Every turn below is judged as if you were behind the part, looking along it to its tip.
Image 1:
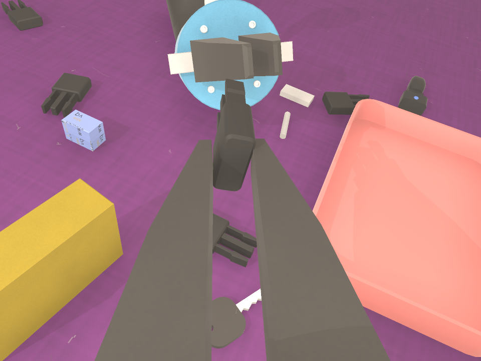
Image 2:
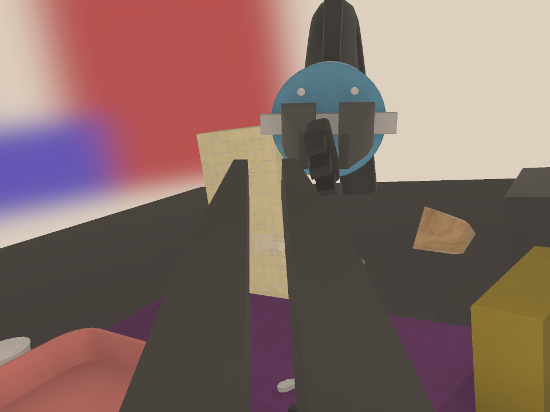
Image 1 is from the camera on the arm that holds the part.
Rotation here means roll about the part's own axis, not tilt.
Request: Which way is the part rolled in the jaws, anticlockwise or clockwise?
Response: clockwise
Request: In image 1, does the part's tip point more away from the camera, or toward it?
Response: away
